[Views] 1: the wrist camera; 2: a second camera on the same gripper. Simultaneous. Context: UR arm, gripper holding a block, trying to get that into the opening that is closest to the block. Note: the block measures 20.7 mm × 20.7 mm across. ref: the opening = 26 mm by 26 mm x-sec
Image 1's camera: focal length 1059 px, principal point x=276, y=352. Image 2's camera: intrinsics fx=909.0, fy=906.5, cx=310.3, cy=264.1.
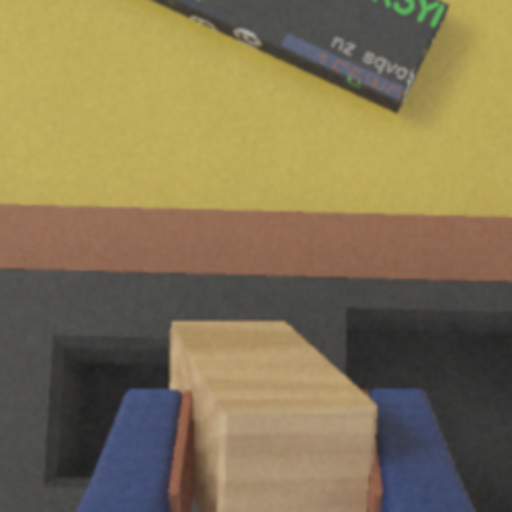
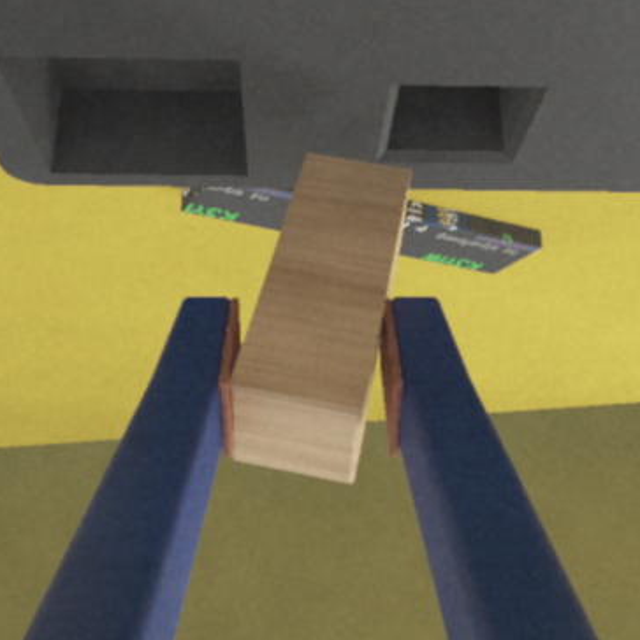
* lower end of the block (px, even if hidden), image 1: x=226, y=376
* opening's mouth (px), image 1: x=124, y=412
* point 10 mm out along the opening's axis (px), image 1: x=117, y=406
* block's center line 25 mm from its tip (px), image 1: x=250, y=413
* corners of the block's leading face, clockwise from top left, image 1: x=175, y=325, x=279, y=325, x=275, y=425, x=173, y=427
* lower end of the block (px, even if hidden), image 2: x=355, y=198
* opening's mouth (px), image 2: x=456, y=127
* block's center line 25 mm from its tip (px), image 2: x=332, y=285
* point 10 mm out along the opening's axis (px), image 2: x=459, y=170
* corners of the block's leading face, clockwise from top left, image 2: x=311, y=154, x=407, y=169, x=397, y=240, x=307, y=225
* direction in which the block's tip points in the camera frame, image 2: [0.20, -0.69, 0.69]
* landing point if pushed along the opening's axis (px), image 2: x=354, y=139
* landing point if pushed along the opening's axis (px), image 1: x=229, y=386
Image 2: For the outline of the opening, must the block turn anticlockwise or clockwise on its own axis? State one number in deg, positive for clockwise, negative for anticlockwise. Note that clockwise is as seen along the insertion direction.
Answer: 1
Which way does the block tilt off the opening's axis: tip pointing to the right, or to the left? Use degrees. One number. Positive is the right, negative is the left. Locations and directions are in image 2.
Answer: 9
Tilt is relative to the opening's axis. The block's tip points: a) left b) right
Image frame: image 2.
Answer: b
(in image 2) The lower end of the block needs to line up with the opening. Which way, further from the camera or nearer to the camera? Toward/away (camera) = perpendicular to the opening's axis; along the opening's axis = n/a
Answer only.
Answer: nearer
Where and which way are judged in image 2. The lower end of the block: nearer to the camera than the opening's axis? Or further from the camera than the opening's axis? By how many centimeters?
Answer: 0.26 cm further
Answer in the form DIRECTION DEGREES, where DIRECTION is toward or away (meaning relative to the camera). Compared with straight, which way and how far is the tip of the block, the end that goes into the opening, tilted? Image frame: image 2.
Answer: away 24
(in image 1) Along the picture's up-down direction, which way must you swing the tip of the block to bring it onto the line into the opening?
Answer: Downward
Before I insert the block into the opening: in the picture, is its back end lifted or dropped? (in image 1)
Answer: Dropped
